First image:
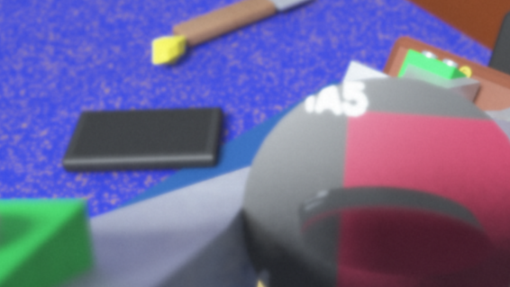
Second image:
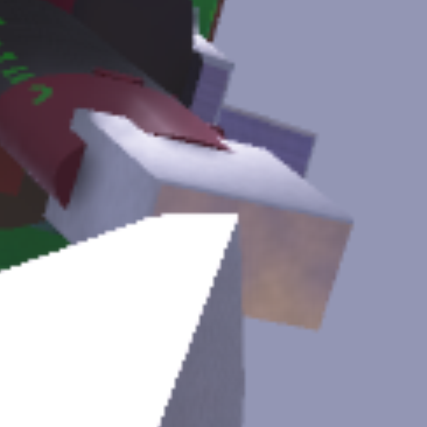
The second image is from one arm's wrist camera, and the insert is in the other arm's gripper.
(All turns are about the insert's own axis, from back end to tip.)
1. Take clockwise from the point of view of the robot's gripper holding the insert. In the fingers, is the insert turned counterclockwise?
No
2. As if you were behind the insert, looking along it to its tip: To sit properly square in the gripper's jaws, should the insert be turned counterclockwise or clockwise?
Counterclockwise
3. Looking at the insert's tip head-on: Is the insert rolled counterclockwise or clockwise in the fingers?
Counterclockwise
